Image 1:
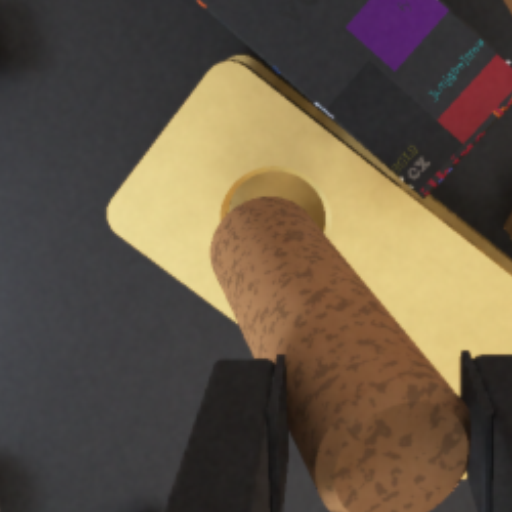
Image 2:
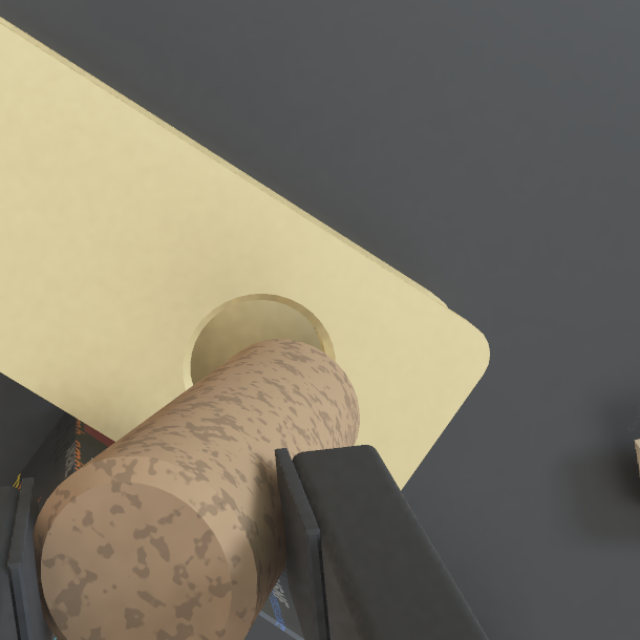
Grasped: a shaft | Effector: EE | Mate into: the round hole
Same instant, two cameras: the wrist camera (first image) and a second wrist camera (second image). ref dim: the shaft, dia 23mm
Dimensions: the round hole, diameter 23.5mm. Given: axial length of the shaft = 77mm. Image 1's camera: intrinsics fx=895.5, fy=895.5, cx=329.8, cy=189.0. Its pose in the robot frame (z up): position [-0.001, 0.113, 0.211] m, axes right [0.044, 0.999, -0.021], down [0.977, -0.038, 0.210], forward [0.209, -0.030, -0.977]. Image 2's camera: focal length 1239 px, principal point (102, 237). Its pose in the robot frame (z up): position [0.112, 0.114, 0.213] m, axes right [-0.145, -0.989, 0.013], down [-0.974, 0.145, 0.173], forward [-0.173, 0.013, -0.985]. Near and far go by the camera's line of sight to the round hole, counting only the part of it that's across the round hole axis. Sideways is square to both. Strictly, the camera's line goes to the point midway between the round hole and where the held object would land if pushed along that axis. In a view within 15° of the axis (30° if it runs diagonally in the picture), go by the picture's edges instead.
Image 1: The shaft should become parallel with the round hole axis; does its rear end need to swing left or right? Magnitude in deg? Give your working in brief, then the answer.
Tip at (262, 245)
50 mm back along its center line: (337, 362)
If it were straight, that would be at (231, 332)
The difference has a component of 104.1 px right
At about 6.37 px/mm, that's 104.1 / 6.37 = 16.3 mm
Its rear end leans asin(16.3 / 50) = 19° that way, so its tip points left
=> left, 19 deg
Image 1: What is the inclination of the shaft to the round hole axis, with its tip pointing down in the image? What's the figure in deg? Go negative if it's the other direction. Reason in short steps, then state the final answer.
Tip at (262, 245)
50 mm back along its center line: (337, 362)
If it were straight, that would be at (231, 332)
The difference has a component of 37.0 px down in the image
At about 6.0 px/mm, that's 37.0 / 6.0 = 6.2 mm
Its rear end leans asin(6.2 / 50) = 7° that way, so its tip points up in the image
=> -7
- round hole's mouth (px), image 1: (275, 221)
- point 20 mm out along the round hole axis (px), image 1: (268, 244)
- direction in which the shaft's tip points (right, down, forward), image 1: [-0.31, -0.32, 0.90]
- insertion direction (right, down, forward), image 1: [0.02, -0.21, 0.98]
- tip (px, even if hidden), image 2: (285, 411)
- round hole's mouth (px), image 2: (259, 368)
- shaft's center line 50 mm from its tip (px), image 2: (204, 501)
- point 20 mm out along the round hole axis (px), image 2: (277, 404)
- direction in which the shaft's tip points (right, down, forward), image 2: [0.33, -0.08, 0.94]
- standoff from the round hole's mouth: 22.3 mm
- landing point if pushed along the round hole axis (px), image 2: (265, 370)
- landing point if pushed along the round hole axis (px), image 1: (271, 219)
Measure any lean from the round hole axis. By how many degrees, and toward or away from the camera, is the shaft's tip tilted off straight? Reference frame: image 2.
14 degrees, away from the camera.
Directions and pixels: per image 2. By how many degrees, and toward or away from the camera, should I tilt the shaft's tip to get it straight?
14 degrees, toward the camera.
